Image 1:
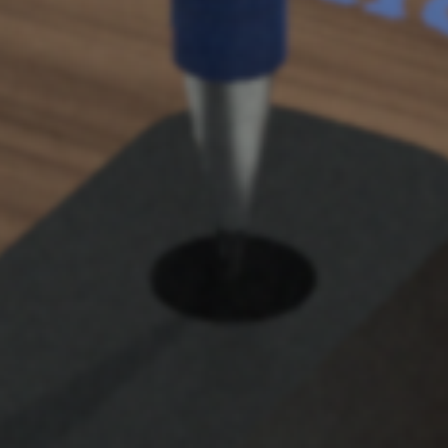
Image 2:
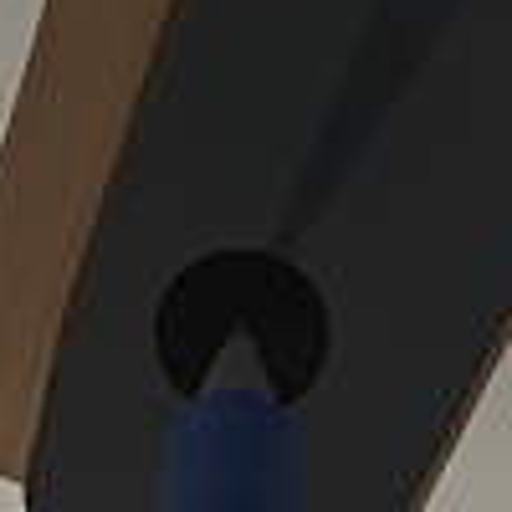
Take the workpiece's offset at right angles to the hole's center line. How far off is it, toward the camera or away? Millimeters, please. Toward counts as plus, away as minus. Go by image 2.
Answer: +1 mm
